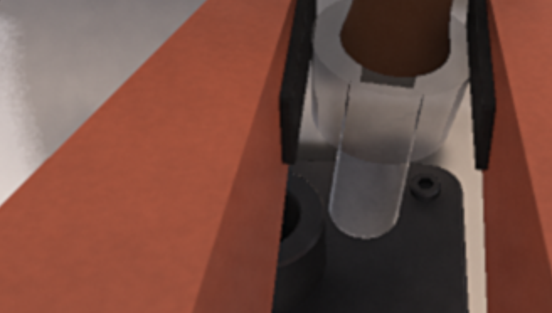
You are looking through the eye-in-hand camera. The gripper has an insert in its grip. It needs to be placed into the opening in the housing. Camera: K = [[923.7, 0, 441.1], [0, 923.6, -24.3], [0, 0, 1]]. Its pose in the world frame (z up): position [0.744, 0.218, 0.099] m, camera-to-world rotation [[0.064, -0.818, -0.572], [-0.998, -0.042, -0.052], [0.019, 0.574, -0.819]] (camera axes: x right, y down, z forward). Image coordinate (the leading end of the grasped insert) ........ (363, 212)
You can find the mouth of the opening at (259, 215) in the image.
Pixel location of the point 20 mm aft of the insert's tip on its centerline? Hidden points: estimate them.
(386, 89)

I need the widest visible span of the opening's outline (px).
81

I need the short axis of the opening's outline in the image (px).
61

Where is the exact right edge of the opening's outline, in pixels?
(299, 212)

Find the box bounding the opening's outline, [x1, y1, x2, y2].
[218, 185, 299, 247]

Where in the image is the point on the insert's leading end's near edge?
(365, 237)

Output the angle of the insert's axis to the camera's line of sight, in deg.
43

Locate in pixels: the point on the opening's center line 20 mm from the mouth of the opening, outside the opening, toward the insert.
(250, 94)

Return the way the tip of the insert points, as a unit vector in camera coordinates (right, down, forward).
[-0.18, 0.83, 0.53]

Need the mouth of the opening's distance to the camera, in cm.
12.0 cm

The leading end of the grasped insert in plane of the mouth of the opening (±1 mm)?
yes

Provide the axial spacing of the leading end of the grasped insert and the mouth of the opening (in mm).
0.6

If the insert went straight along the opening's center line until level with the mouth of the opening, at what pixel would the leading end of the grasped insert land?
(363, 215)

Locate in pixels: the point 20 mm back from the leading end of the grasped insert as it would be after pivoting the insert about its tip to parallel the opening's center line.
(365, 92)

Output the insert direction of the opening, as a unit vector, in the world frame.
[-1.00, 0.00, 0.00]

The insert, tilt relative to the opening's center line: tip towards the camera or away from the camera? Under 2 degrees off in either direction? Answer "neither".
neither

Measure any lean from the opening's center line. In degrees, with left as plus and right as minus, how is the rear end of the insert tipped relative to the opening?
-7°

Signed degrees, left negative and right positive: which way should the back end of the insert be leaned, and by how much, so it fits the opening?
-7°

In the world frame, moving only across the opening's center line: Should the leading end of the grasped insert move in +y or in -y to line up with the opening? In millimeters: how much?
12.8 mm +y

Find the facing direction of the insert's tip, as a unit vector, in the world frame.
[-0.99, 0.11, 0.03]

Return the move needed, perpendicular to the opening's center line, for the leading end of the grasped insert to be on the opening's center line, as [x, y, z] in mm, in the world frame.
[0.0, 12.8, 0.4]

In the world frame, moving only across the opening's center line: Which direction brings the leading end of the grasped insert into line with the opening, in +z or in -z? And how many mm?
0.4 mm +z
